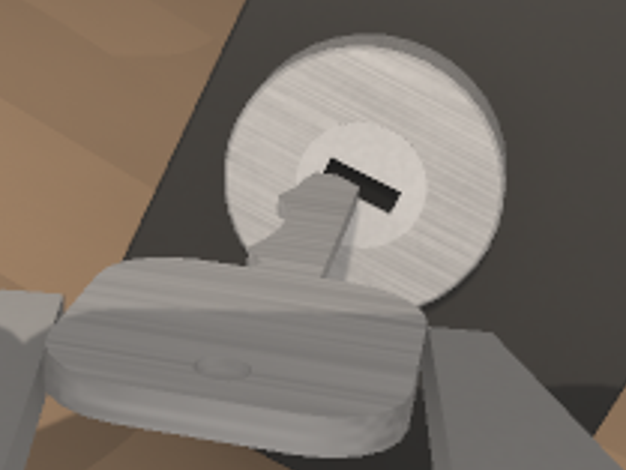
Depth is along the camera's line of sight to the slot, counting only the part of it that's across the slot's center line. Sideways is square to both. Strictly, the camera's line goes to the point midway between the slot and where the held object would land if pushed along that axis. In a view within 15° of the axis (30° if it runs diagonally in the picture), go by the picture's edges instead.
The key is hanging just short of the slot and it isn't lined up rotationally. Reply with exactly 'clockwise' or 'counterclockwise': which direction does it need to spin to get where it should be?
clockwise

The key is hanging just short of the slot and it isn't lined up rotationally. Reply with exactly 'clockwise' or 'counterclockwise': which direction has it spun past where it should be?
counterclockwise

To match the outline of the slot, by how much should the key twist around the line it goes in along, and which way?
Clockwise, 20°.

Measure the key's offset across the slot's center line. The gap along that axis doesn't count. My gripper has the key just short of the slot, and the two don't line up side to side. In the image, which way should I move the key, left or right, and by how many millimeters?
Right, 3.3 mm

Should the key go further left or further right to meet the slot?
right

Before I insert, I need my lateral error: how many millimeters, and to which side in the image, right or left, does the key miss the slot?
3.3 mm, left
